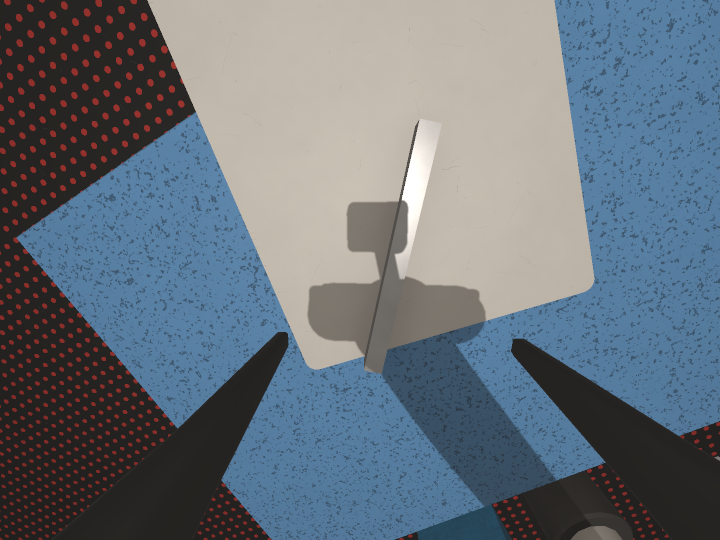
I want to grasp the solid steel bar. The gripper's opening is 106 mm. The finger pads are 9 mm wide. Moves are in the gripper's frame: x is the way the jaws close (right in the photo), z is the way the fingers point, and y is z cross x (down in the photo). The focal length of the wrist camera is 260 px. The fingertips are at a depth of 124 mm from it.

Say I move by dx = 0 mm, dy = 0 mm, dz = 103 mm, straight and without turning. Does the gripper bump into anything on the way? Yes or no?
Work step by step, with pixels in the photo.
Path of the gripper's tip: [399, 342] to [384, 281]
Height above the table: 134 mm to 31 mm
Nothing is in the way.
Answer: No

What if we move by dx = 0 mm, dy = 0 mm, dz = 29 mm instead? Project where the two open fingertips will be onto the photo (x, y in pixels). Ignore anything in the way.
[302, 315] and [485, 320]

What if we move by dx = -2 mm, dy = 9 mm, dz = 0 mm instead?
[284, 355] and [504, 362]

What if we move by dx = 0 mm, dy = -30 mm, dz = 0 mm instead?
[285, 279] and [522, 285]

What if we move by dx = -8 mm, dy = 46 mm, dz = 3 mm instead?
[278, 413] and [479, 420]

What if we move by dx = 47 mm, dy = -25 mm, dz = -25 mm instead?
[394, 314] and [696, 322]

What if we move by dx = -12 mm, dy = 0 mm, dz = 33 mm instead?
[284, 311] and [460, 316]

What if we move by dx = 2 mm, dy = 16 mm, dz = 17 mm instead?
[303, 350] and [494, 356]

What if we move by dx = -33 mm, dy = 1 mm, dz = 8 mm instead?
[228, 331] and [435, 337]
